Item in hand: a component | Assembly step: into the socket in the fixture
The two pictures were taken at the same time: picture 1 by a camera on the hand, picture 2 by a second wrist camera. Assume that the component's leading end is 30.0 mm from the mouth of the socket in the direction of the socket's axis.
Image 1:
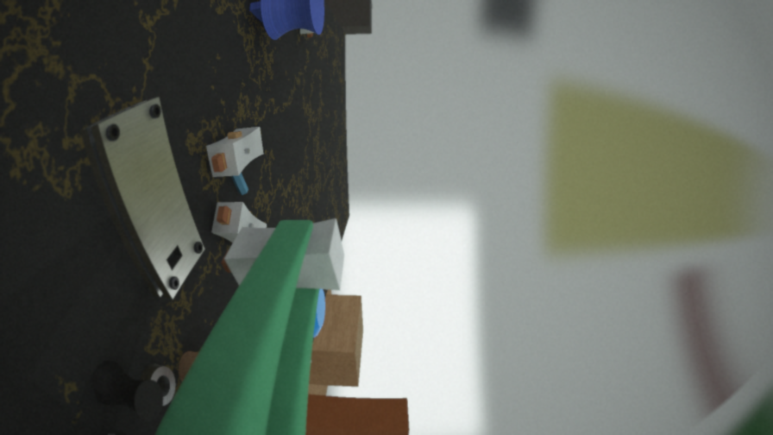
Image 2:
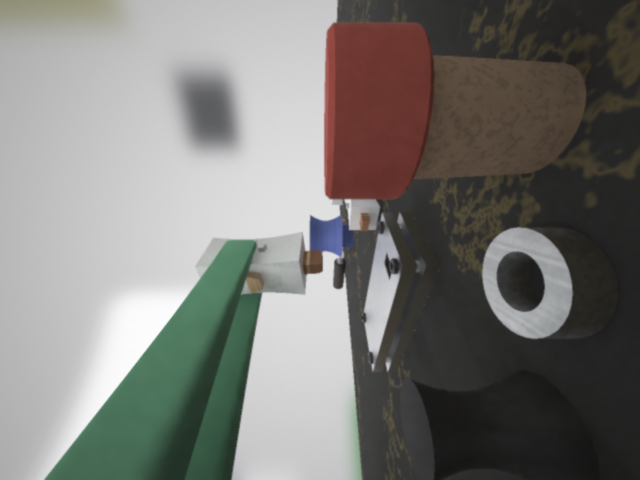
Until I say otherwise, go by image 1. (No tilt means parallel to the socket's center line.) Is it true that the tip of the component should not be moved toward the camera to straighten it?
No

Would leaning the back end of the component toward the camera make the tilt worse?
Yes

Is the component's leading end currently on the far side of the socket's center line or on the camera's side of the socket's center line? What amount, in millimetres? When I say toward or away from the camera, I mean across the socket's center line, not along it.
Far side, 2.2 mm

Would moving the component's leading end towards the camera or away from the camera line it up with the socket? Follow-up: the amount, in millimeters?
Towards, 2.2 mm

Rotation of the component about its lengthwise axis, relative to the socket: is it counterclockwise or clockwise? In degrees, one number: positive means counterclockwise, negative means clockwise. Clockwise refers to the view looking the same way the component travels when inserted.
+2
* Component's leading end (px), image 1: (226, 260)
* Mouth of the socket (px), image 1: (174, 257)
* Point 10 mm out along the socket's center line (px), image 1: (189, 258)
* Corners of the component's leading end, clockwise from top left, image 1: (227, 250), (231, 257), (225, 270), (220, 262)
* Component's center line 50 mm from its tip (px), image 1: (331, 254)
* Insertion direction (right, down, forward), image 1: [-1.00, 0.00, 0.00]
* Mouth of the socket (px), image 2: (388, 266)
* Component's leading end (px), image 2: (322, 261)
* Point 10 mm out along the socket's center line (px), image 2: (366, 266)
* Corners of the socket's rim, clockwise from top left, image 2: (386, 252), (392, 269), (389, 279), (384, 262)
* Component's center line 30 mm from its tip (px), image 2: (259, 265)
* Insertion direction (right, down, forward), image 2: [1.00, 0.00, 0.00]
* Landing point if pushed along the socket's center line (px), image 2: (387, 261)
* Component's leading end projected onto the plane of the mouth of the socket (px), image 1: (177, 256)
